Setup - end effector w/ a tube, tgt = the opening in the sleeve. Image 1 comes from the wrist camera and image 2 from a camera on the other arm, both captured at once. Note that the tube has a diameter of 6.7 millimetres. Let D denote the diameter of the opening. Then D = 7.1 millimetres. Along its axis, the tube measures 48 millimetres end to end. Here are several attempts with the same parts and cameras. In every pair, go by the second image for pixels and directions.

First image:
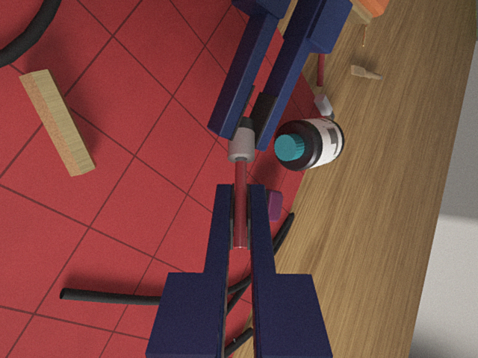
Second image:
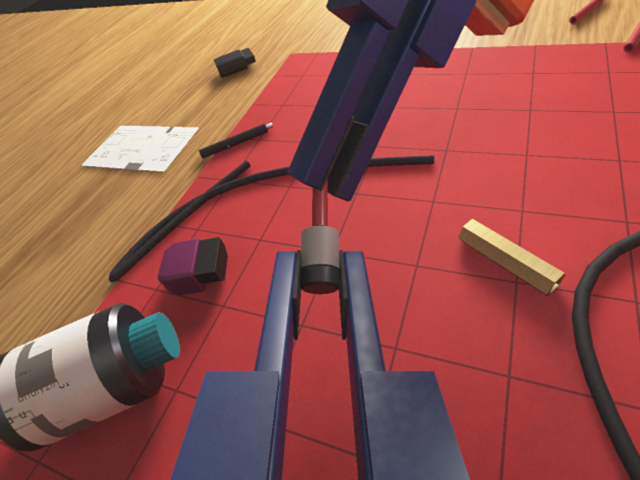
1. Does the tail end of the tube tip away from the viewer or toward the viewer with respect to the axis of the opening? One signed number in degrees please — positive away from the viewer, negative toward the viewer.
0.0

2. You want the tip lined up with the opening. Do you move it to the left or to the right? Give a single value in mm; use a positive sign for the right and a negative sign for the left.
0.0

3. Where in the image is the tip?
(319, 228)

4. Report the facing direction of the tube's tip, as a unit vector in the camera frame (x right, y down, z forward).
[0.00, 0.92, -0.40]

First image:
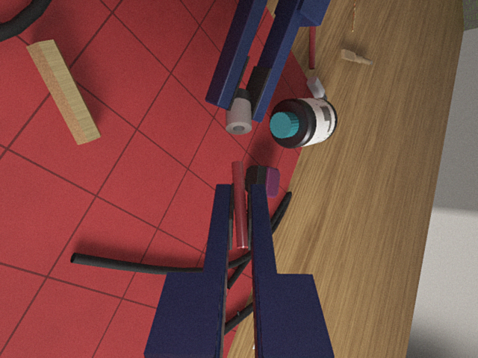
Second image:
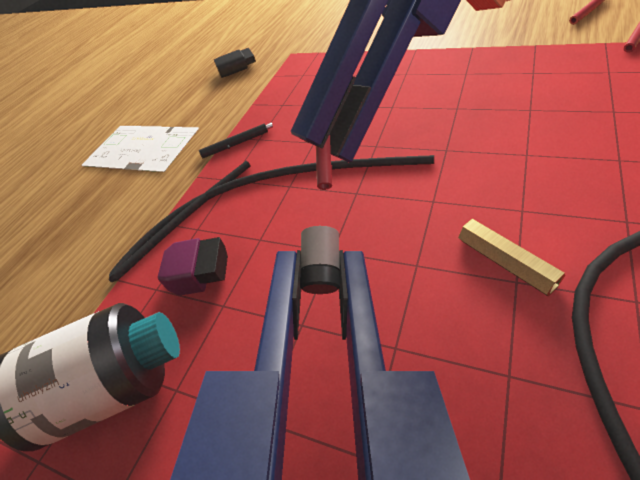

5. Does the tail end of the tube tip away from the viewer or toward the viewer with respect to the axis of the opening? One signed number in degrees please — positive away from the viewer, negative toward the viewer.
-1.6

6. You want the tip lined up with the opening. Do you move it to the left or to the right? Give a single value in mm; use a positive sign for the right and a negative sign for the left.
-2.0

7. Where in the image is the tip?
(324, 186)

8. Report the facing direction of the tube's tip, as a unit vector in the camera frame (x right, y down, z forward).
[0.03, 0.93, -0.37]

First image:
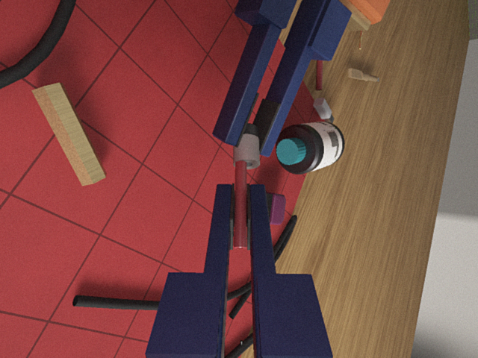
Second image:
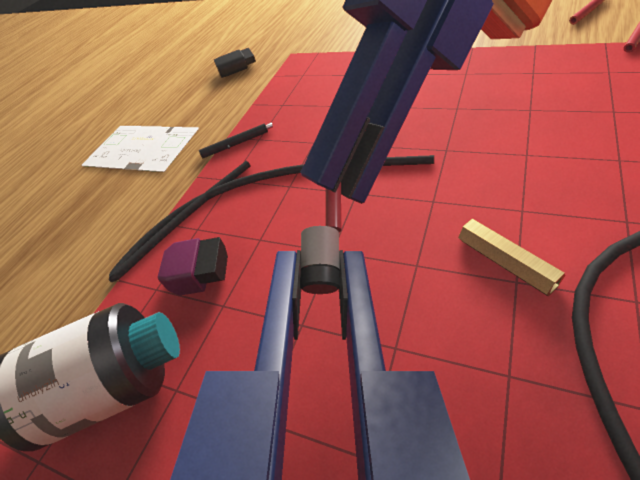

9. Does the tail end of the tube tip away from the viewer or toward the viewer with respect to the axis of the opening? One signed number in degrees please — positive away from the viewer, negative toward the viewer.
1.2

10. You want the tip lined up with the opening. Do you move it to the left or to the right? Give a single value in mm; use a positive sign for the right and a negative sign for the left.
-5.6

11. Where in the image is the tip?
(333, 230)

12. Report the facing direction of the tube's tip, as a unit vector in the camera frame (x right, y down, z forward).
[-0.01, 0.91, -0.42]
